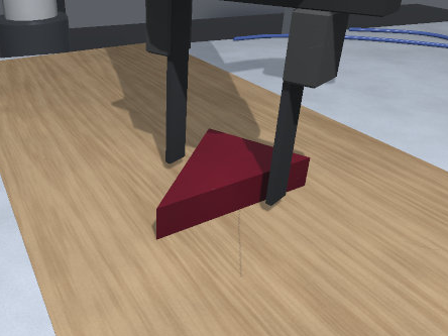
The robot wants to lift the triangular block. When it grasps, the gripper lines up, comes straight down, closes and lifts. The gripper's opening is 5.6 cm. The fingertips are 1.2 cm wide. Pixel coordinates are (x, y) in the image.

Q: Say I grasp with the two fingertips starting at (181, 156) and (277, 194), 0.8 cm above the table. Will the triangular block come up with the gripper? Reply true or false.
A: true
